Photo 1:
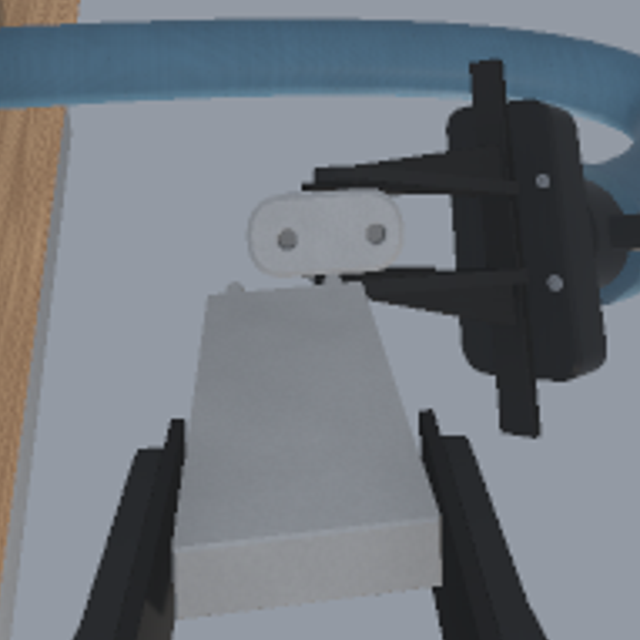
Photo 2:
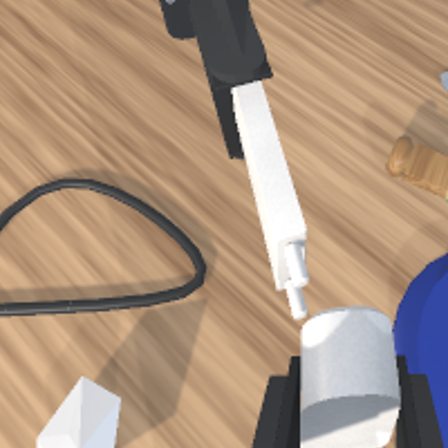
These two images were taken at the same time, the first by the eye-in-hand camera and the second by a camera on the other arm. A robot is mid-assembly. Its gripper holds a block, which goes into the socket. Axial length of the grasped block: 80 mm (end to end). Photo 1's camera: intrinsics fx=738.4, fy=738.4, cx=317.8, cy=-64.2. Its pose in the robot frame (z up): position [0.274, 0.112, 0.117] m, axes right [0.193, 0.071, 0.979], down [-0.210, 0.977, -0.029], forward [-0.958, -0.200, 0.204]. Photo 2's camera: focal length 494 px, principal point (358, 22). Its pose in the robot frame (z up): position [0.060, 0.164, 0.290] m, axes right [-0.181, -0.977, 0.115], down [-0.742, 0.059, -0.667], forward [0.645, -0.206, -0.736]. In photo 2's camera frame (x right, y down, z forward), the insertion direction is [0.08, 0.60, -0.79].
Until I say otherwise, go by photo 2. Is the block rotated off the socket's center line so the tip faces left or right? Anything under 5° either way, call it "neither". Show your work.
Tip at (301, 301)
50 mm back along its center line: (260, 148)
If it were straight, that would be at (302, 149)
The difference has a component of 41.7 px left
At about 2.97 px/mm, that's 41.7 / 2.97 = 14.0 mm
Its back end leans asin(14.0 / 50) = 16° that way, so its tip points right
Final answer: Right
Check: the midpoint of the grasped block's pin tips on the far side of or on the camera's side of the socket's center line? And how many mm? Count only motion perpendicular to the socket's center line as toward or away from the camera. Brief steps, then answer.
Tip at (301, 301), socket at (339, 340)
Gap along the axis ≈ 14.1 mm
Pushed straight in, it lands at (301, 362)
Its miss has a component of 19.2 px away from the camera
Scale that way ≈ 1.68 px/mm
Offset = 19.2 / 1.68 = 11.4 mm
Final answer: Far side, 11.4 mm
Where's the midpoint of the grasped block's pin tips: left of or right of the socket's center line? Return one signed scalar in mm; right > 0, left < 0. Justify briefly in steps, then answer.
Tip at (301, 301), socket at (339, 340)
Gap along the axis ≈ 14.1 mm
Pushed straight in, it lands at (301, 362)
Its miss has a component of 38.7 px left
Scale that way ≈ 4.25 px/mm
Offset = 38.7 / 4.25 = 9.1 mm
Final answer: -9.1
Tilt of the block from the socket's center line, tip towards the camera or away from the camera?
Away
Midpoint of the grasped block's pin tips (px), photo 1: (284, 285)
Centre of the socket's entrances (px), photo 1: (331, 237)
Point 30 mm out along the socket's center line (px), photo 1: (332, 247)
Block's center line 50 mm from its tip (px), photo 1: (296, 419)
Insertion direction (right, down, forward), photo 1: [0.01, 0.31, 0.95]
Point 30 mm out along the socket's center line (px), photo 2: (333, 220)
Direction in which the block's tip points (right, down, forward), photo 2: [0.36, 0.64, -0.68]
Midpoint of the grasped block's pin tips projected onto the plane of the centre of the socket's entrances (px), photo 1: (287, 278)
